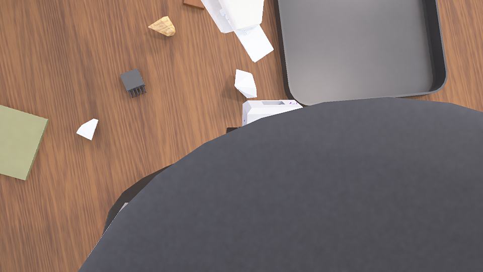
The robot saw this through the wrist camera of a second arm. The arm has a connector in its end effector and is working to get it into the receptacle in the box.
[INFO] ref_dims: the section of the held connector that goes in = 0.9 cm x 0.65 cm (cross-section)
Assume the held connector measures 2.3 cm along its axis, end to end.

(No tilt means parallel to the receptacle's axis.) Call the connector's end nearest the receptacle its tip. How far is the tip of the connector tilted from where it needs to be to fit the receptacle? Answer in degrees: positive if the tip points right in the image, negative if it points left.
+33°

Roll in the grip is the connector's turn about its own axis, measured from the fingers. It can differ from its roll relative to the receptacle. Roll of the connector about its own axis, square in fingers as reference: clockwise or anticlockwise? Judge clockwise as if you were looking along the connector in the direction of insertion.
clockwise

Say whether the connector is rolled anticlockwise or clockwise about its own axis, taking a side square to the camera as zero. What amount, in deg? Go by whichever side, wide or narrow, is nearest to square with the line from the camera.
5 deg anticlockwise

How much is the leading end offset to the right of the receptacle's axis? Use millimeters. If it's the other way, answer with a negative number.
-4.9

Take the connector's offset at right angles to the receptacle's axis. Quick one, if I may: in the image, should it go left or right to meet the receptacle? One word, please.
right

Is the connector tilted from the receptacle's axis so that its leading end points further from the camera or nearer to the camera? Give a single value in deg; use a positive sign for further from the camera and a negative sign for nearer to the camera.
4
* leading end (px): [263, 55]
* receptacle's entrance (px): [273, 102]
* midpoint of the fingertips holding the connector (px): [240, 29]
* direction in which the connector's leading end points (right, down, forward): [0.54, 0.79, 0.29]
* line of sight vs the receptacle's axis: 77 deg
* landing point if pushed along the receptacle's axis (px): [261, 104]
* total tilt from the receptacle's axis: 34 deg
